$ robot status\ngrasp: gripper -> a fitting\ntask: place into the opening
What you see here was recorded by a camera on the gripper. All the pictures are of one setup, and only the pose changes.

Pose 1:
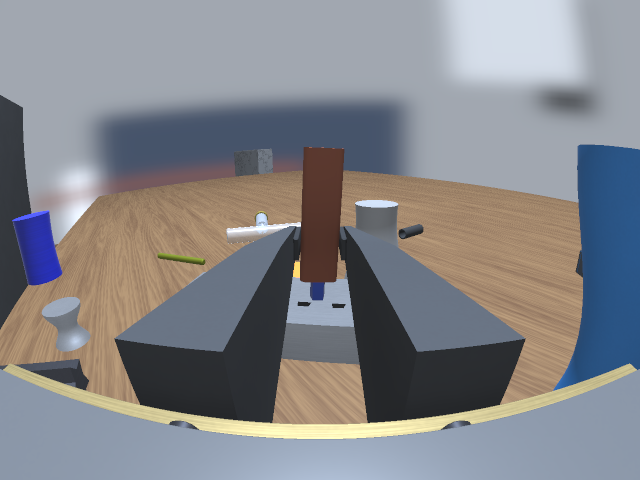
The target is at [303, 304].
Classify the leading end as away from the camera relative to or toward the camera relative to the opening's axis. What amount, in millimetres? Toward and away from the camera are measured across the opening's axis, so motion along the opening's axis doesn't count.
4 mm toward

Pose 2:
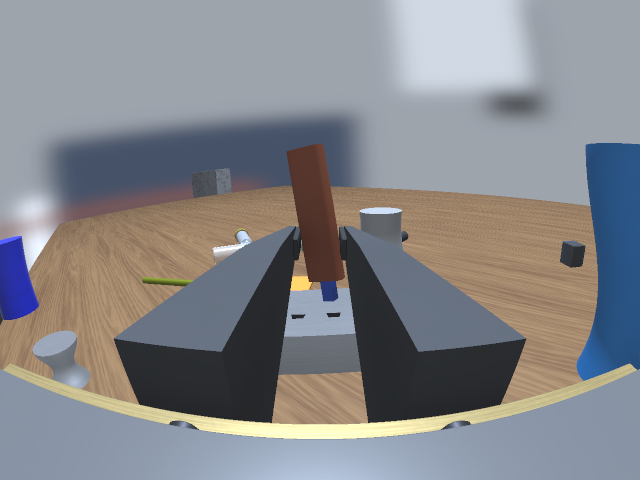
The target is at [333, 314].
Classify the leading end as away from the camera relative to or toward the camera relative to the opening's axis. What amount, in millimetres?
2 mm toward

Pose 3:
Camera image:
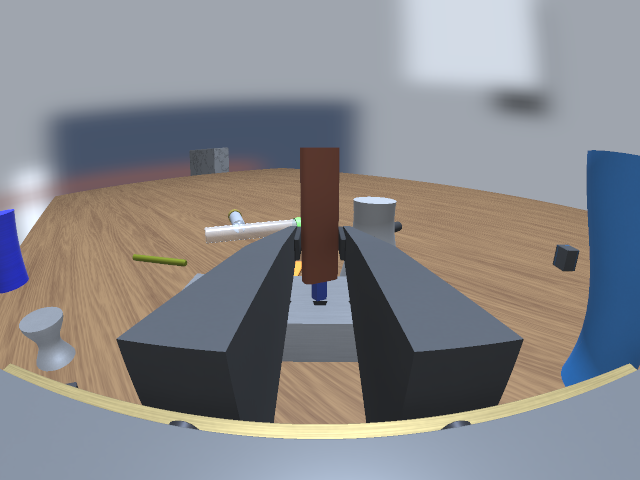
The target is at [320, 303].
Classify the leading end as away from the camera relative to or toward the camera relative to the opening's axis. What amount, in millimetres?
1 mm away

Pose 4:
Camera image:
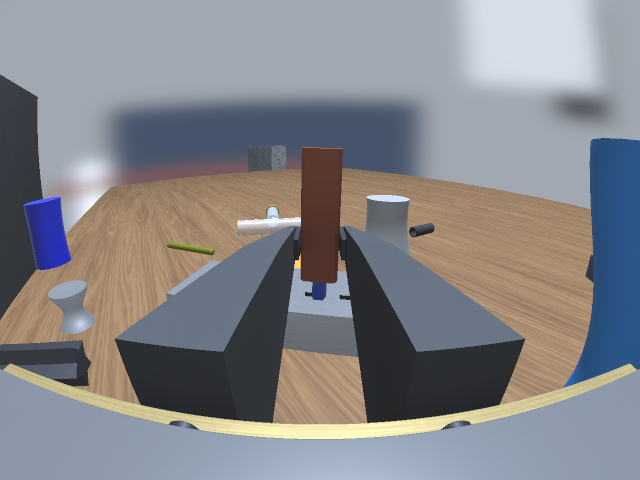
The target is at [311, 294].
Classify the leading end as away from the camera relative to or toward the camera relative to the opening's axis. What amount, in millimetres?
4 mm toward

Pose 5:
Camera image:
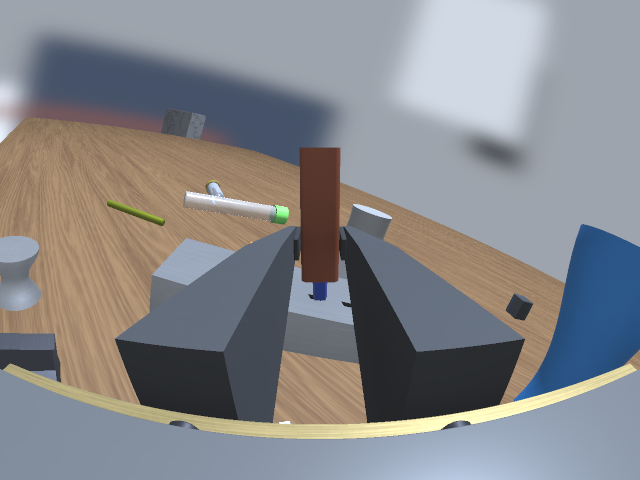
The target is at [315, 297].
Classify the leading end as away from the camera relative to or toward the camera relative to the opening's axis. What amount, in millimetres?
2 mm toward

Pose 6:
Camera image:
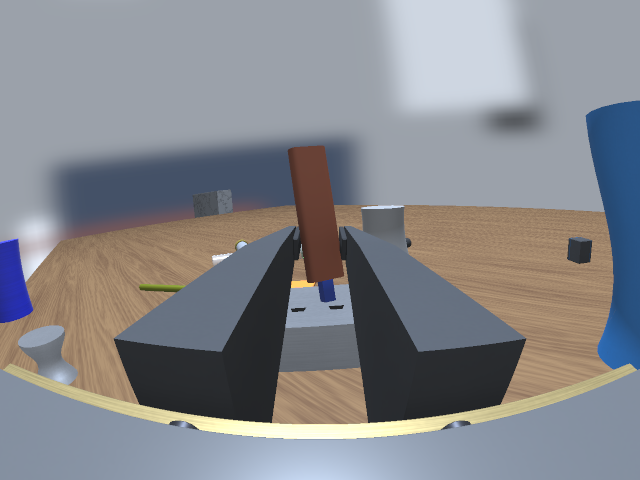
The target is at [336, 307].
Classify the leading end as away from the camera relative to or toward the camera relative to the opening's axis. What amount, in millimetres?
2 mm away

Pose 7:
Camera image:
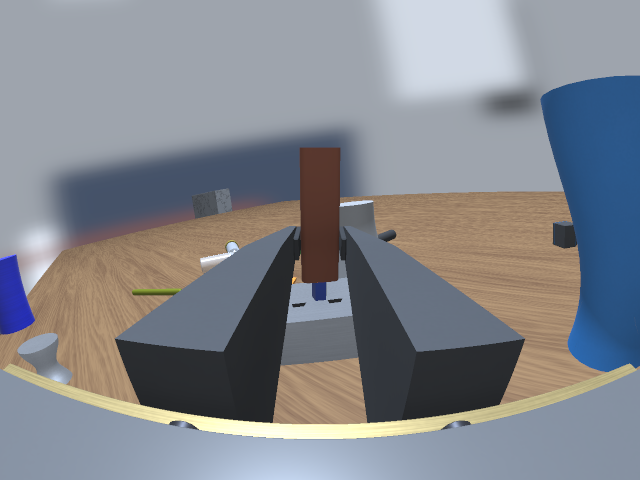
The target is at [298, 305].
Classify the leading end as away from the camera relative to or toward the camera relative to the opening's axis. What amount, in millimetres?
2 mm away

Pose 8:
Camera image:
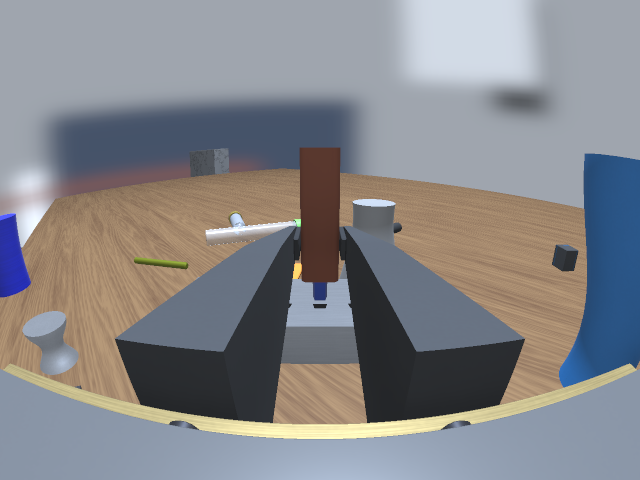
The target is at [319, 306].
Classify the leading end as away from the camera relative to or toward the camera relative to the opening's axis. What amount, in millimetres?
0 mm
